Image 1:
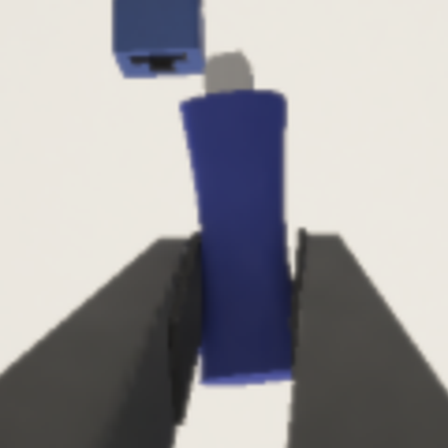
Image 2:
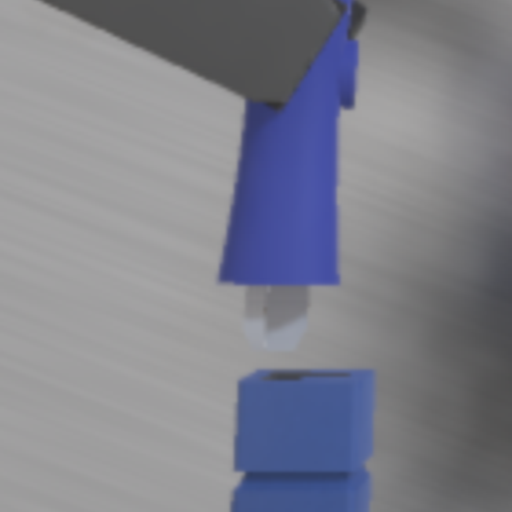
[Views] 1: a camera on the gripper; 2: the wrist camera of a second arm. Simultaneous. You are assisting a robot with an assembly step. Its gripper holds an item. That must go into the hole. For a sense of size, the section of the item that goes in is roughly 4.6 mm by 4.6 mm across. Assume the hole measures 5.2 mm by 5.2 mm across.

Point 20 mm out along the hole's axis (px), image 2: [322, 88]
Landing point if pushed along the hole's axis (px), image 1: [229, 47]
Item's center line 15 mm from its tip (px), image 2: [289, 144]
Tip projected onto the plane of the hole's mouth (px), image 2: [272, 364]
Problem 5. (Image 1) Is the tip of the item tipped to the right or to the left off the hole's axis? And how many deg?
Left, 2 deg
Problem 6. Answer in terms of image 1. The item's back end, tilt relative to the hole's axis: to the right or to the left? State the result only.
Right
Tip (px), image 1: [230, 56]
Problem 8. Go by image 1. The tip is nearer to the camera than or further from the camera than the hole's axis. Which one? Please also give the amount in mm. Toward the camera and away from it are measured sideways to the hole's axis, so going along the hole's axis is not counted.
Nearer, 4.5 mm
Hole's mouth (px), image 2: [308, 375]
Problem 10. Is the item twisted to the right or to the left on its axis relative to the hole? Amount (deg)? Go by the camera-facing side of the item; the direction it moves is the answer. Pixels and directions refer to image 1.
Left, 8 deg
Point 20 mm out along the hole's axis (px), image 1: [166, 257]
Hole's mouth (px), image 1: [160, 63]
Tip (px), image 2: [273, 350]
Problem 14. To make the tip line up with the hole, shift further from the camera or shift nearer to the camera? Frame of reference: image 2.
Nearer
